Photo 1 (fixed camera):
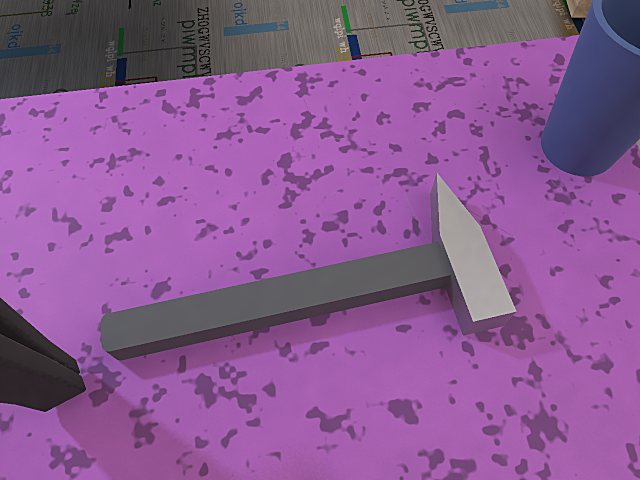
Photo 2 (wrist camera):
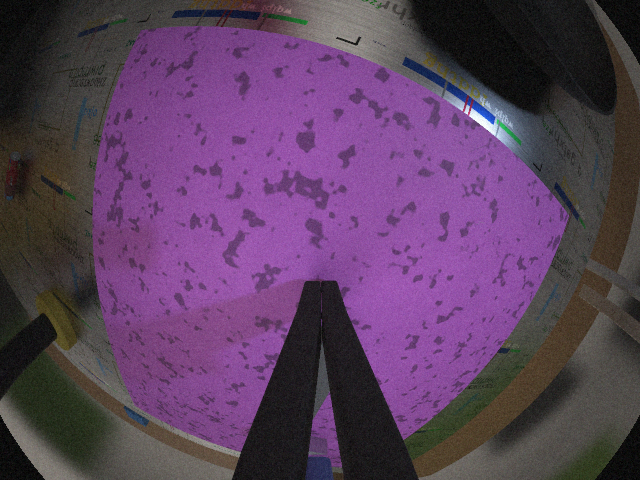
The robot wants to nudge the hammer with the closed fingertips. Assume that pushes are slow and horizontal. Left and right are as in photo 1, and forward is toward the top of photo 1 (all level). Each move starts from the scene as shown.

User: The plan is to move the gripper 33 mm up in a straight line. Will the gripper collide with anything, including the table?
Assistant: No.

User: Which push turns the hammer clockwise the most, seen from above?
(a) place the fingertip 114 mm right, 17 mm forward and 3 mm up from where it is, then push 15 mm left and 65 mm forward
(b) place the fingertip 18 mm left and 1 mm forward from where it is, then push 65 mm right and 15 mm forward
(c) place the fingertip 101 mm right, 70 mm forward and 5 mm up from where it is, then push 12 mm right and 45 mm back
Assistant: (a)

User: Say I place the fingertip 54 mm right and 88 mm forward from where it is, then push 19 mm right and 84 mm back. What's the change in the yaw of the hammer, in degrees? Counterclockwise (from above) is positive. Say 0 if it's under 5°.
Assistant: 22

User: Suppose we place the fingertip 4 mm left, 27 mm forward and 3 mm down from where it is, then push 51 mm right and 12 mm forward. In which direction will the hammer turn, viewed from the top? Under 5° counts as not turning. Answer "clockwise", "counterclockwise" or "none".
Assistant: none

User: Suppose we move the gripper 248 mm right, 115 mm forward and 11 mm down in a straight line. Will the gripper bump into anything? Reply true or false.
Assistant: true
